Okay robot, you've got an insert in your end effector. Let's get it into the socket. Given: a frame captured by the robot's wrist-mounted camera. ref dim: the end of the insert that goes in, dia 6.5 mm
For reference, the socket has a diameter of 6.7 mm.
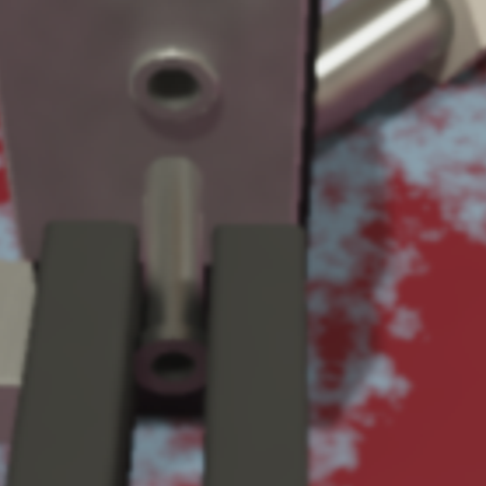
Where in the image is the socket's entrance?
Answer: (173, 88)
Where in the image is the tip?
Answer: (172, 177)
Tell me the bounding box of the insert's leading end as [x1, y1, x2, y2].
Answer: [144, 156, 200, 197]
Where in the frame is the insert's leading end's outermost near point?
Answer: (174, 156)
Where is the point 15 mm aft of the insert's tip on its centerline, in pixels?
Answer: (173, 271)
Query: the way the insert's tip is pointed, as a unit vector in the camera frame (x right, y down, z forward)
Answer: [-0.07, -0.71, 0.70]
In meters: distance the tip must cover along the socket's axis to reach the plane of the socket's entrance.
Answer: 0.0153 m
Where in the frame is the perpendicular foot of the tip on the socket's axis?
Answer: (167, 174)
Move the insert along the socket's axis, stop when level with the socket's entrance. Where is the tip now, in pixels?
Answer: (179, 91)
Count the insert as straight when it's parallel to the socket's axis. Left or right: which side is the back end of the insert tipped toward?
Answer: Right
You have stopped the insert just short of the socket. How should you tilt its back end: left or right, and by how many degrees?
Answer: Left, 2.9°
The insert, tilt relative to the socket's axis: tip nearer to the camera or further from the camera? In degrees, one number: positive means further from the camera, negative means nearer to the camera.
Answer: 1.3
